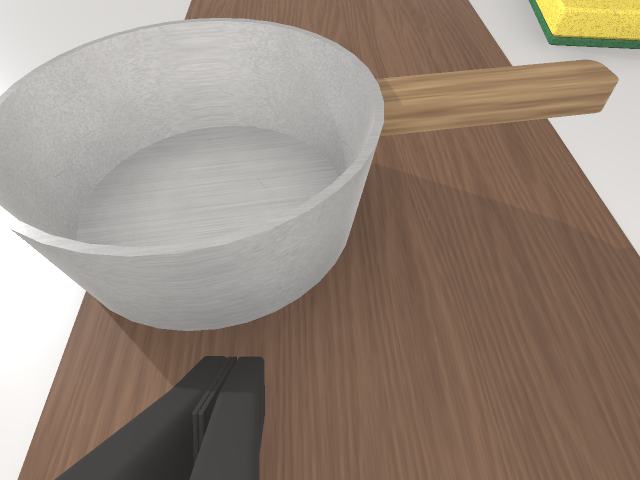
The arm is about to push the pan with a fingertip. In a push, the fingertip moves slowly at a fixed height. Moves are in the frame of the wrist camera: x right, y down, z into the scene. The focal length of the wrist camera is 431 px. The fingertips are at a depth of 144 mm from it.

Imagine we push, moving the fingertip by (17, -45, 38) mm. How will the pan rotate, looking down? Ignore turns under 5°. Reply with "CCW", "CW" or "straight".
CCW
